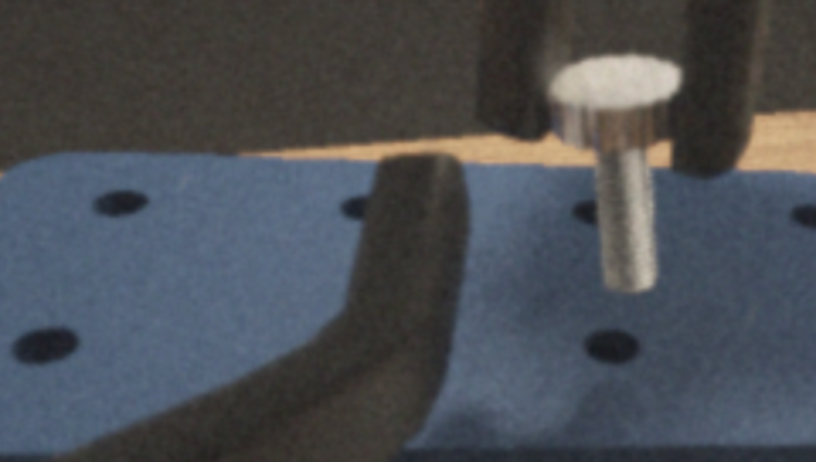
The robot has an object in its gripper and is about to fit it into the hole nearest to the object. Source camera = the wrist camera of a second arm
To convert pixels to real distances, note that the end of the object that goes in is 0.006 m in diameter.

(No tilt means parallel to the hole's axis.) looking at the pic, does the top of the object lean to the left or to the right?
left
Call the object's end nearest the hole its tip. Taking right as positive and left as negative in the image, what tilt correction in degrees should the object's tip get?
-8°
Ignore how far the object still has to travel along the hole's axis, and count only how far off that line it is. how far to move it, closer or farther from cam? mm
farther, 1.8 mm
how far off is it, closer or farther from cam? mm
closer, 1.8 mm
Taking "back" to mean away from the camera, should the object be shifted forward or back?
back
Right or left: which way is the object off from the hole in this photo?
It's off to the right.
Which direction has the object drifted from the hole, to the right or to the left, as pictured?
It has drifted to the right.
